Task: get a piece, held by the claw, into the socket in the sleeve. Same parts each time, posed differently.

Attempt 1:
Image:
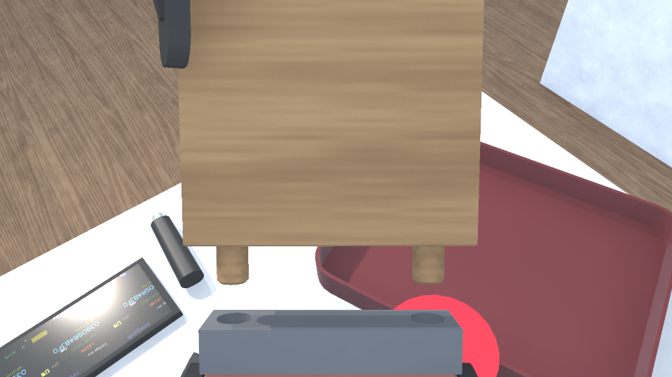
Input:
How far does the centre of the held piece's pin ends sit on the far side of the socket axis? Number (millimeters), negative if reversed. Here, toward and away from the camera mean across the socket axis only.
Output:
-0.2
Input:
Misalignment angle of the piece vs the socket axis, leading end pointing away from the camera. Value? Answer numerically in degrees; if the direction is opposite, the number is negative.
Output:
0.0
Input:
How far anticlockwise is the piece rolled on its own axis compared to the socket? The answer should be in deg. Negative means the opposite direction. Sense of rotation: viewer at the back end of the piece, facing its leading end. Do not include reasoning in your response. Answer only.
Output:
0.0
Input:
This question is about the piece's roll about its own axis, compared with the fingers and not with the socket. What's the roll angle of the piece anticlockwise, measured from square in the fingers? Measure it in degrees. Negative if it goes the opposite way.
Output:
-25.5
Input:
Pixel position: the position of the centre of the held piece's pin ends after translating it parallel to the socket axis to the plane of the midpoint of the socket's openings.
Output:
[330, 318]
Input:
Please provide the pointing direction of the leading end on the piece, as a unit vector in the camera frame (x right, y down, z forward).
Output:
[0.00, 1.00, 0.10]

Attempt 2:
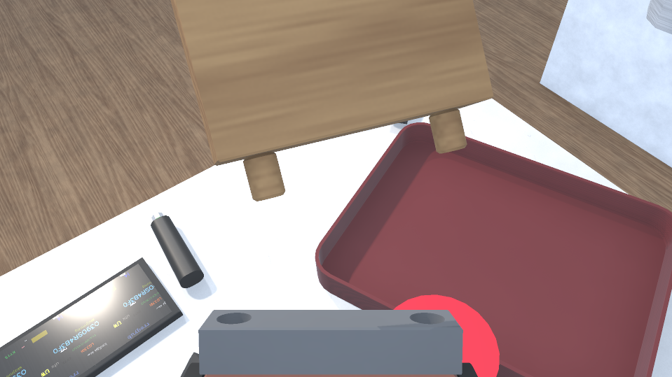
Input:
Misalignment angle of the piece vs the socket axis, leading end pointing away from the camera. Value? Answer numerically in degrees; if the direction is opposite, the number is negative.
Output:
-0.4
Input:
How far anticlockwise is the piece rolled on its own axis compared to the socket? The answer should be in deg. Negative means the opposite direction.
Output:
+16.2
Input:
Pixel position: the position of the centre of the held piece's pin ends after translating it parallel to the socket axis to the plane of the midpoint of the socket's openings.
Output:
[364, 318]
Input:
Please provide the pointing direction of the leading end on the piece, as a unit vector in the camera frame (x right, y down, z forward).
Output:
[0.24, 0.97, 0.08]

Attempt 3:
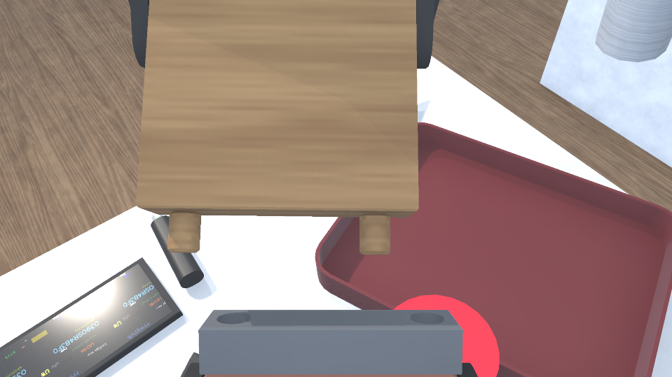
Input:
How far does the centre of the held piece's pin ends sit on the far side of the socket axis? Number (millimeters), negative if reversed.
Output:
+2.9
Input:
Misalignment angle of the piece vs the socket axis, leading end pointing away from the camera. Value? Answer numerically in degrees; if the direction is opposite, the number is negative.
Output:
-13.7
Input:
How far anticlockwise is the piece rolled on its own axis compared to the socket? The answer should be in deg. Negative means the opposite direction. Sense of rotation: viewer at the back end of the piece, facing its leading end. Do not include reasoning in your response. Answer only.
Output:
+0.5
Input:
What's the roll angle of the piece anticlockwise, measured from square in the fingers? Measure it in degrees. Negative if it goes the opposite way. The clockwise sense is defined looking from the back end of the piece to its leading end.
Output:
+0.1
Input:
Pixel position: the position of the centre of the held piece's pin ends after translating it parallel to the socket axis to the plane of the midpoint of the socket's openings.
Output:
[280, 314]
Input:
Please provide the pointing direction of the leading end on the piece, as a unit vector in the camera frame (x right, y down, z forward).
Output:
[-0.01, 0.99, -0.14]

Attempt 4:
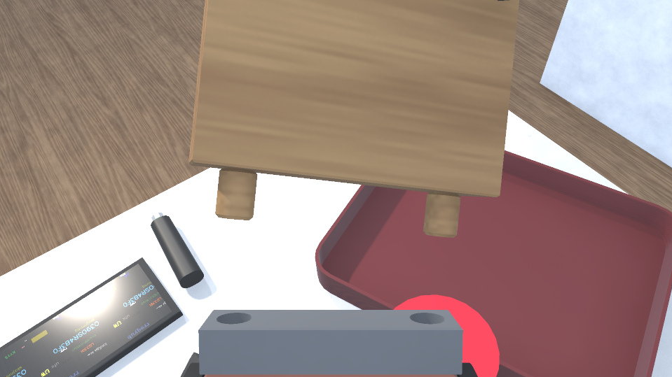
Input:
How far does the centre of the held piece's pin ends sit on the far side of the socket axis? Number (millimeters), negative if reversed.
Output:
-10.3
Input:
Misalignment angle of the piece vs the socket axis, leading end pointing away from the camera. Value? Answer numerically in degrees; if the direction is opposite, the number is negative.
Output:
-5.8
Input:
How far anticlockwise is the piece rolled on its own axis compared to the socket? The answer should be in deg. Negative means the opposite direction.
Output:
+17.8
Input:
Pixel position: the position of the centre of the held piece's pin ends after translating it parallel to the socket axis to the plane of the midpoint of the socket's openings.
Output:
[343, 336]
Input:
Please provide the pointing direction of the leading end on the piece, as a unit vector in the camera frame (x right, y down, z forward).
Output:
[-0.10, 1.00, 0.00]
